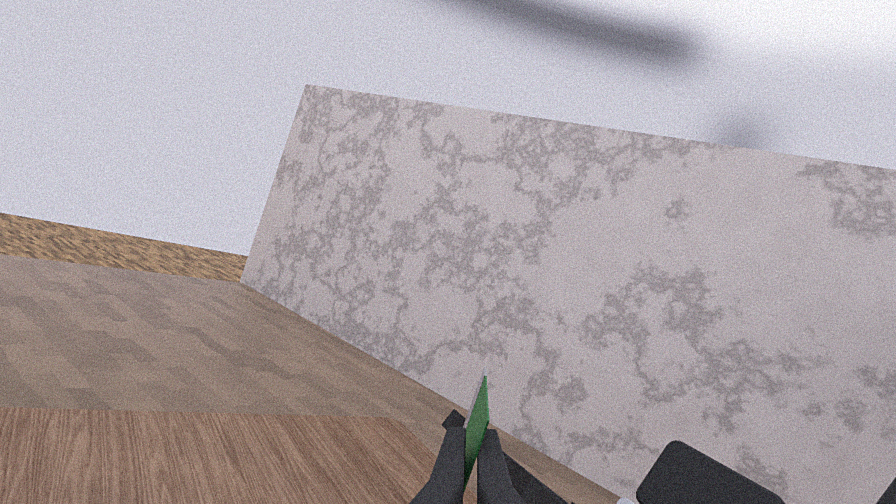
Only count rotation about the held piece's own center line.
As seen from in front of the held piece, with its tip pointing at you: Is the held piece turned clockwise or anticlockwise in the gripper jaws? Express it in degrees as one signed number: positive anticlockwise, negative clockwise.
+17
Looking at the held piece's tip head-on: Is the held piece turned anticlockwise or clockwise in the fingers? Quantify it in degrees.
17° anticlockwise
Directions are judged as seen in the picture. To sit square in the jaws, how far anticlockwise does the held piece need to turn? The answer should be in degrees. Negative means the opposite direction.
+17
